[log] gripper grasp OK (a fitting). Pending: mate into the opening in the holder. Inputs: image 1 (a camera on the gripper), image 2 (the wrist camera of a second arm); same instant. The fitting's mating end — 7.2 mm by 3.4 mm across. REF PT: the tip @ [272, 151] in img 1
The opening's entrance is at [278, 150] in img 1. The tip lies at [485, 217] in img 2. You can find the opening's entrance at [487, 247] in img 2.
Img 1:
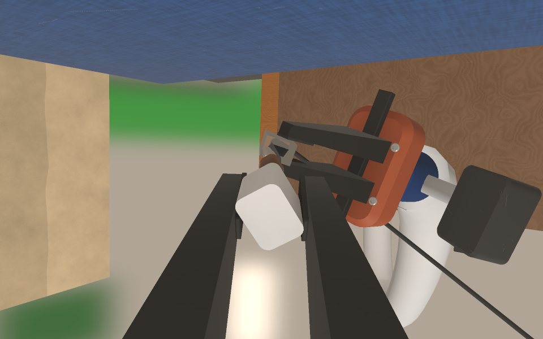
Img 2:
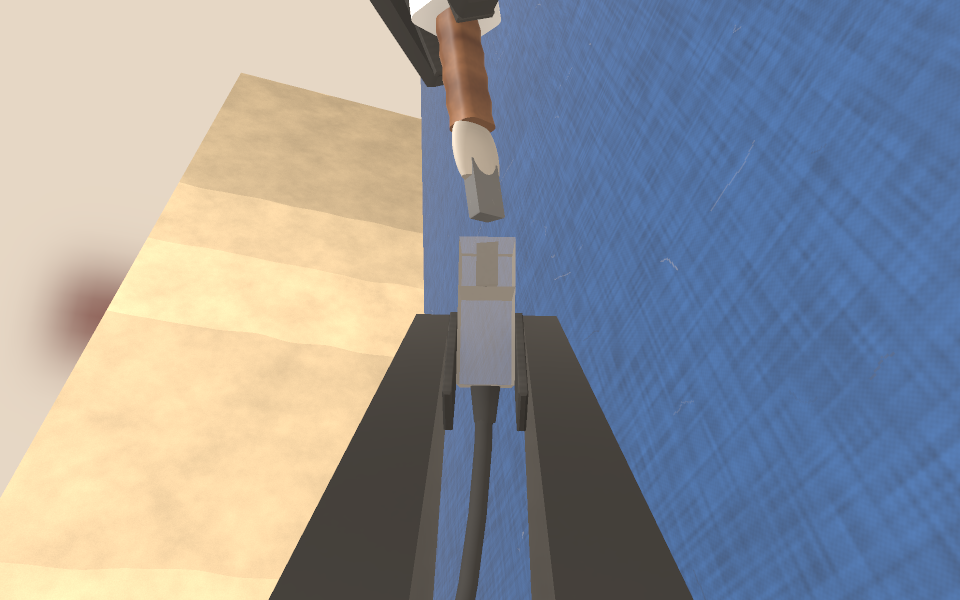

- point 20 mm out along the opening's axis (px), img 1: [282, 159]
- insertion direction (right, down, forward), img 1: [-0.04, -0.20, 0.98]
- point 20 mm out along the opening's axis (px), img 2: [488, 139]
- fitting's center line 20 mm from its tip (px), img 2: [470, 116]
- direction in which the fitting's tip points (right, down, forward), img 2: [0.14, 0.97, -0.19]
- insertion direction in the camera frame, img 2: [-0.02, 0.98, -0.18]
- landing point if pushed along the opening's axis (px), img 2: [485, 251]
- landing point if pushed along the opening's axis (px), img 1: [272, 149]
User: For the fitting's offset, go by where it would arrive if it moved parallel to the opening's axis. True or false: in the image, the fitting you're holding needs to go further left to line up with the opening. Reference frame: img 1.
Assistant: False
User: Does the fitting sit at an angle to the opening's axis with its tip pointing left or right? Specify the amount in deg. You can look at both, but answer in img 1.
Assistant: 3.4° right
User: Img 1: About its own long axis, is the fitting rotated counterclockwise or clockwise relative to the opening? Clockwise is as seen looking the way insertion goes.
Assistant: clockwise
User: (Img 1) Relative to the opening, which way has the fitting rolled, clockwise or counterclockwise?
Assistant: clockwise
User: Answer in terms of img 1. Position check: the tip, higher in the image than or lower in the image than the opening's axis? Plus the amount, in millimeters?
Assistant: 0.5 mm higher
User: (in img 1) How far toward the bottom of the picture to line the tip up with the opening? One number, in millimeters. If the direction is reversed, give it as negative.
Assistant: 0.5
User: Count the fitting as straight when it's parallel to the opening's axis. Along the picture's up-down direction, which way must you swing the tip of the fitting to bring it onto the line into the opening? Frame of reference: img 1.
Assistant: Downward
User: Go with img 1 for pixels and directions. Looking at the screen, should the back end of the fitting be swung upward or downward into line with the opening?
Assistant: upward
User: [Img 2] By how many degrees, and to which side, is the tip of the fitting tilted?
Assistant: 8.7° to the right
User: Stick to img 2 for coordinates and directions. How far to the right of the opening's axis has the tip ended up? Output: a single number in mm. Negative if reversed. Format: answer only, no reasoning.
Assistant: -0.4
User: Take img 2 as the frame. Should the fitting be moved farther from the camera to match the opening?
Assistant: No
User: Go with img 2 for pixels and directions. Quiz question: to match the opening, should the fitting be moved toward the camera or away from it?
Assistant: Toward it
